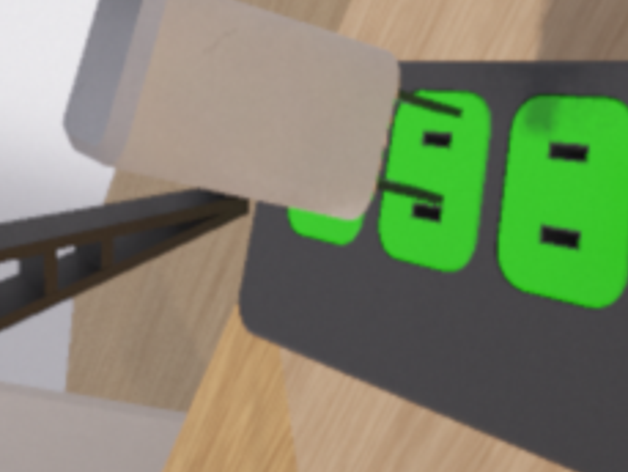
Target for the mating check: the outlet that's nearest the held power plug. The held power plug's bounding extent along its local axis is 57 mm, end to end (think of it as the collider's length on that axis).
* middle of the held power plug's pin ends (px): x=440, y=153
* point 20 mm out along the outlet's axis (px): x=471, y=169
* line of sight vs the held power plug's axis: 46°
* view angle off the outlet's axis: 40°
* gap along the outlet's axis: 21 mm
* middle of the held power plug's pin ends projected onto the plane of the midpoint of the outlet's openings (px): x=533, y=178

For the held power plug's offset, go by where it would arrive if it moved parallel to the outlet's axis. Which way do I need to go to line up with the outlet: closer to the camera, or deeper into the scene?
Closer to the camera.

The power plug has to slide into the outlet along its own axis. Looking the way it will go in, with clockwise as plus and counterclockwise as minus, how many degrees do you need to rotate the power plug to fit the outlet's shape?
-7°

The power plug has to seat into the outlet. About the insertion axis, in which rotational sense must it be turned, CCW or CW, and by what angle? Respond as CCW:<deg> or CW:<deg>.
CCW:7
